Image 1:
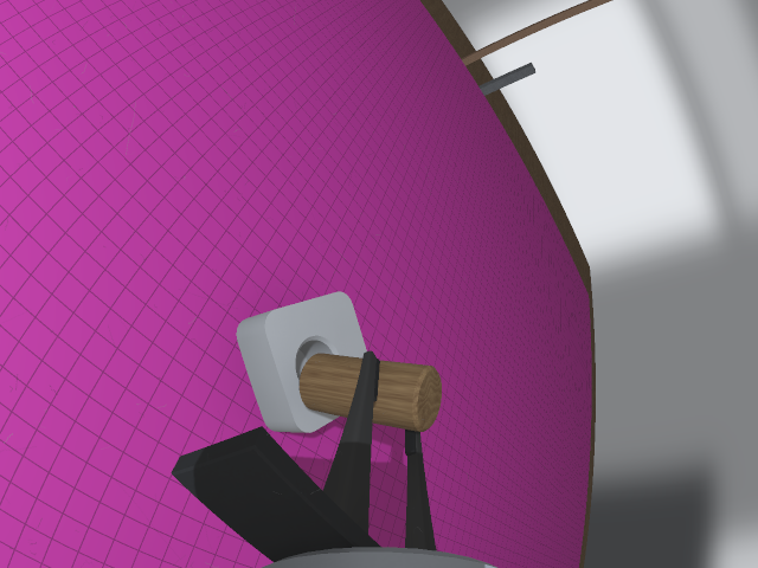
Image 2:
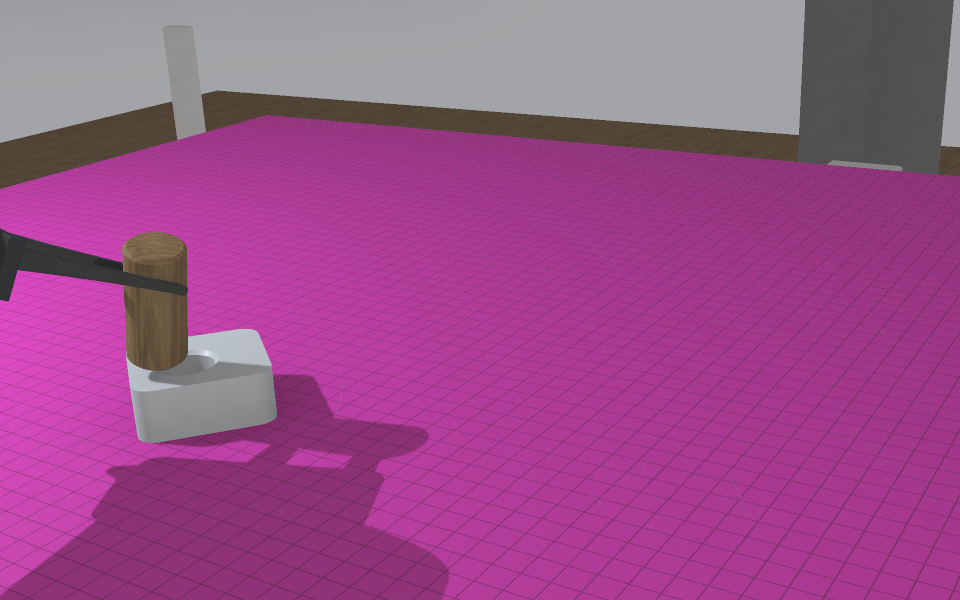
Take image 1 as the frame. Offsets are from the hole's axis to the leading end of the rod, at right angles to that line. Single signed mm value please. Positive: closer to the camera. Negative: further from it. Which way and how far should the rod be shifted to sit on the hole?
-10.9
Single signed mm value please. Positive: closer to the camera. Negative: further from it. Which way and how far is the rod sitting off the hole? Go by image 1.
10.9
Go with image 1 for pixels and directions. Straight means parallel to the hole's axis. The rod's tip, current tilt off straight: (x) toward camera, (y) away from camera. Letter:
x
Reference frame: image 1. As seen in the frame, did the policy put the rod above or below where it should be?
Below
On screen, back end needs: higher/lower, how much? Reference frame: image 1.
Higher, 13°
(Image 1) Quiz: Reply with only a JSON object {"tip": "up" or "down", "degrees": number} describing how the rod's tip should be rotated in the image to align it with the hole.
{"tip": "down", "degrees": 13}
